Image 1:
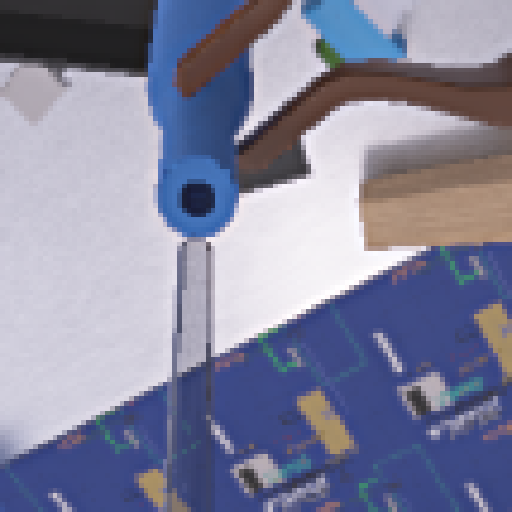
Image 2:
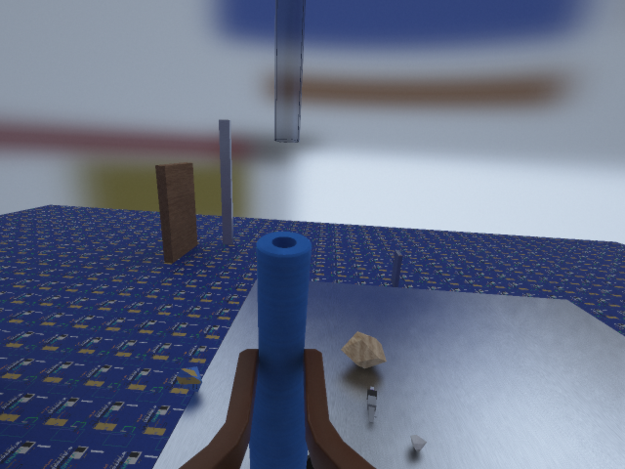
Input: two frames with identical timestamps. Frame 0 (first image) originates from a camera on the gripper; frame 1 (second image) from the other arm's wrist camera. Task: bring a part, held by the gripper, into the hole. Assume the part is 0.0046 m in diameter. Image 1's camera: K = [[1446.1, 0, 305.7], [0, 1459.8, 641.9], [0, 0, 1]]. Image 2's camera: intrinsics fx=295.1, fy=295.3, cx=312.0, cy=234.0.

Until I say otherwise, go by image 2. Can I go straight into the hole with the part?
Yes. It's lined up and straight, so guide it straight in.
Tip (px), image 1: (195,253)
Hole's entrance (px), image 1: (197,198)
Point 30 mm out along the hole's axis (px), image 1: (195,281)
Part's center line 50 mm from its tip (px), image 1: (190,437)
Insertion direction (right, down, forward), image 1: [-0.05, -0.58, 0.81]
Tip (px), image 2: (286,140)
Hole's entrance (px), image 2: (284,242)
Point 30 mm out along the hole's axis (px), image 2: (288,81)
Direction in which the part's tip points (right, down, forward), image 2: [-0.06, 0.90, 0.43]
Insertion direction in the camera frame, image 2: [-0.06, 0.90, 0.43]
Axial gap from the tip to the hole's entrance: 21 mm
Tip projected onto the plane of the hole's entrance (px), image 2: (284,242)
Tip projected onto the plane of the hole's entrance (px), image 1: (197,198)
